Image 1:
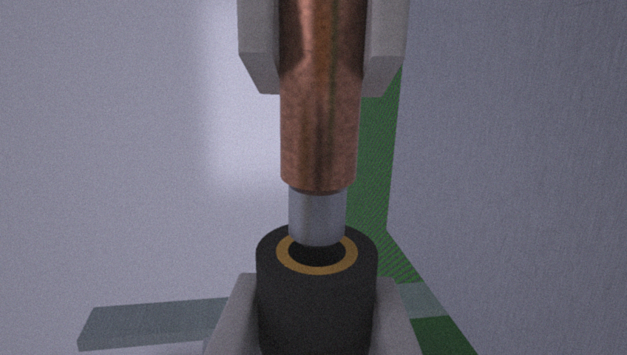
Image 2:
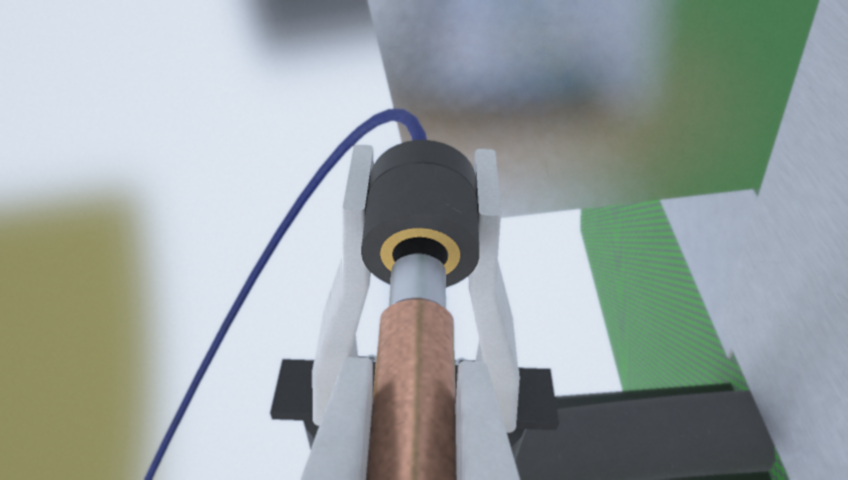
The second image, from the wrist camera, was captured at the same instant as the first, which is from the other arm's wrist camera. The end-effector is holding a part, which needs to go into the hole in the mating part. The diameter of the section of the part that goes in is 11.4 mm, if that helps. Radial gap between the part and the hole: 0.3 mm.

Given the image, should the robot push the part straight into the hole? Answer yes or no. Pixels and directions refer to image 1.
Yes. It's lined up and straight, so guide it straight in.
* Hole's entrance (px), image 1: (316, 250)
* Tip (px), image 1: (316, 238)
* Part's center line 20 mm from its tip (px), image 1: (319, 145)
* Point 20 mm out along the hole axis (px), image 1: (319, 159)
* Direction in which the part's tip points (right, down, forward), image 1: [-0.02, 0.92, 0.39]
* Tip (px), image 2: (418, 265)
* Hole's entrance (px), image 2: (420, 255)
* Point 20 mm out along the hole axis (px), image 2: (417, 336)
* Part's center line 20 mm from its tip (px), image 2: (415, 349)
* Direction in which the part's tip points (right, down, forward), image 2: [0.02, -0.74, 0.67]
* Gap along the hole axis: 3 mm
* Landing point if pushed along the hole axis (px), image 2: (419, 255)
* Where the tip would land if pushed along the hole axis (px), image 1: (316, 250)
